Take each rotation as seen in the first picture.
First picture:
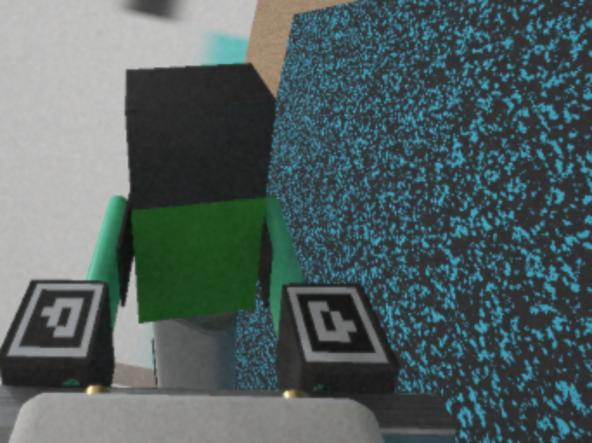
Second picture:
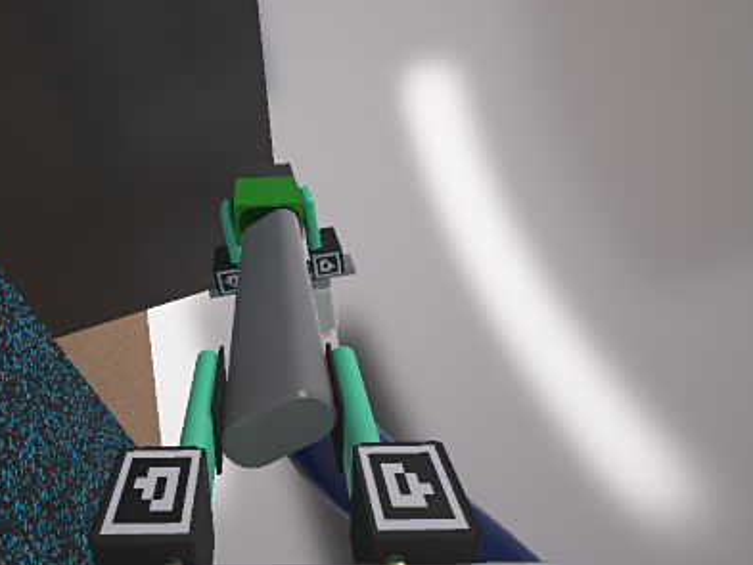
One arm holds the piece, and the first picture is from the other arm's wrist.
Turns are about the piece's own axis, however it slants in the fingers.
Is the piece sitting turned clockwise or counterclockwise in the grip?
clockwise
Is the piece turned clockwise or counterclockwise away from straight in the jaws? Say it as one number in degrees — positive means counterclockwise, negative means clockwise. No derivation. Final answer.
-31
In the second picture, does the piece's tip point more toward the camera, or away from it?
away
